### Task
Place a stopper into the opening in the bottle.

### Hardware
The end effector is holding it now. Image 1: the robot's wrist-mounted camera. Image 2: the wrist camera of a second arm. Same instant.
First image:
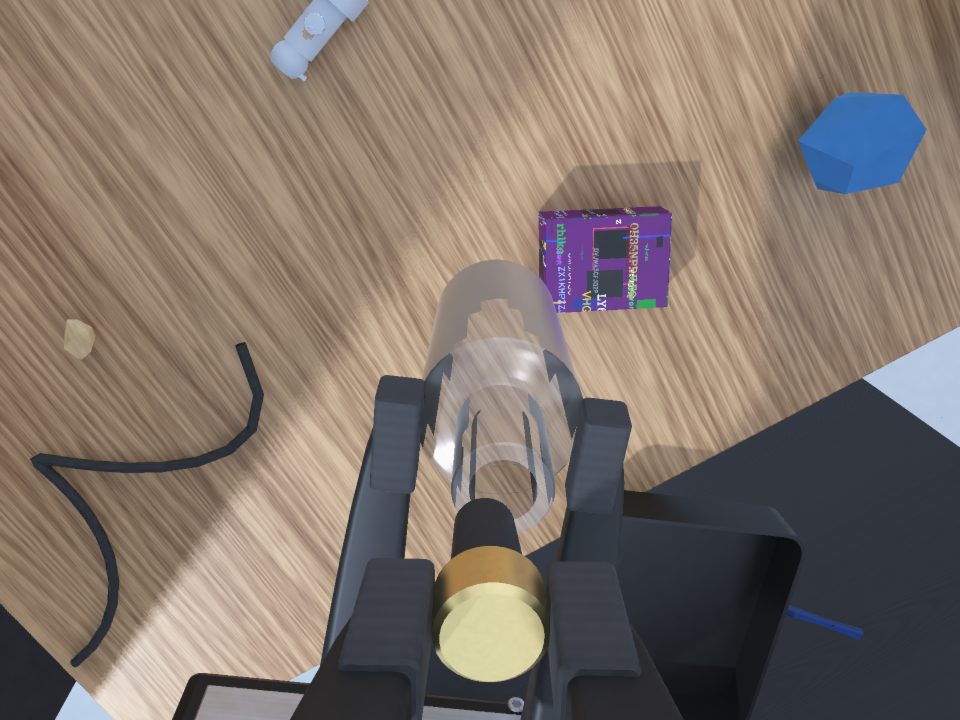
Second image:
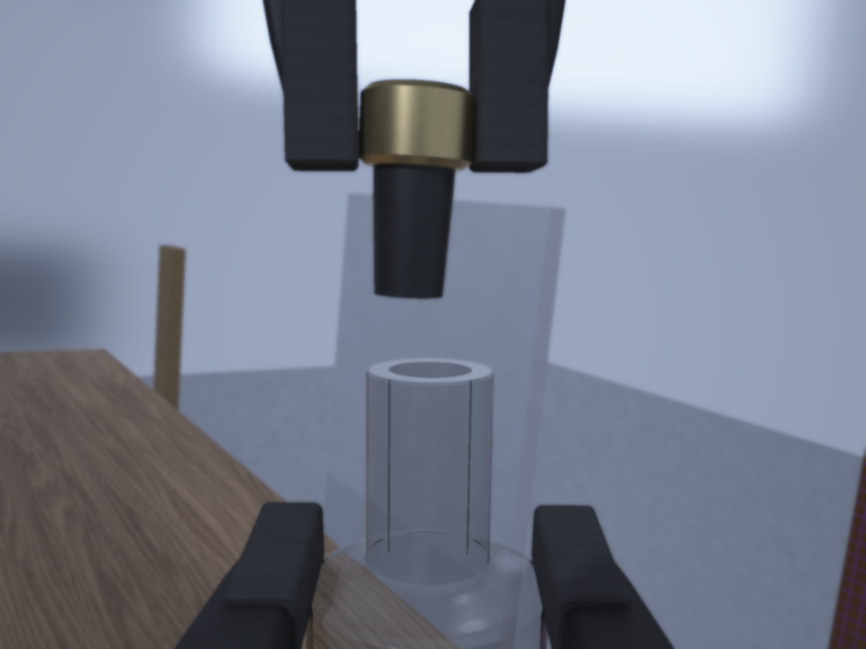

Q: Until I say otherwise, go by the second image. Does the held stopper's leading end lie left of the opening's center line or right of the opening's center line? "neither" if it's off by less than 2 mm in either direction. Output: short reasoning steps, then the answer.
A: Leading end at [408, 295], opening at [430, 369]
Gap along the axis ≈ 10.7 mm
Pushed straight in, it lands at [407, 370]
Its miss has a component of 22.6 px left
Scale that way ≈ 7.05 px/mm
Offset = 22.6 / 7.05 = 3.2 mm
Final answer: Left

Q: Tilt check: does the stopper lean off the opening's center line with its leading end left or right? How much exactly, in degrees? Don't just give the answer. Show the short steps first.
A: Leading end at [408, 295]
20 mm back along its center line: [415, 148]
If it were straight, that would be at [409, 148]
The difference has a component of 5.7 px right
At about 7.37 px/mm, that's 5.7 / 7.37 = 0.8 mm
Its tail end leans asin(0.8 / 20) = 2° that way, so its leading end points left
Final answer: 2° left

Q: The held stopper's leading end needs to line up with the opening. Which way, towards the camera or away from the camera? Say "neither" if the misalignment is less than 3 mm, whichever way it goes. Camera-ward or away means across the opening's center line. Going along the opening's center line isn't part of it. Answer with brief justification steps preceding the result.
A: The second image: leading end at [408, 295], opening at [430, 369]
The first image: leading end at [484, 524], opening at [503, 490]
Let g be the gap along the axis, d the offset away from the second image's camera, and s the offset to the right in the second image
s ≈ -3.2 mm
In the second image it looks 10.3 mm out along the axis: 0.98 g + 0.19 d = 10.3
In the first image it looks 5.2 mm out along the axis: 0.47 g - 0.87 d + 0.13 s = 5.2
Solving: g = 10.6 mm, d = -0.7 mm
Final answer: neither
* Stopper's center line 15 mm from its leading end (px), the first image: [488, 579]
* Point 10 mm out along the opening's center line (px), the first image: [504, 520]
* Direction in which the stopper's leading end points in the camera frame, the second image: [-0.05, 0.99, 0.14]
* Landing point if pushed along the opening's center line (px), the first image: [484, 492]

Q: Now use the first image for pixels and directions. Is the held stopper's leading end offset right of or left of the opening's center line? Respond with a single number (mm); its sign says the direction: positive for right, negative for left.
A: -3.3
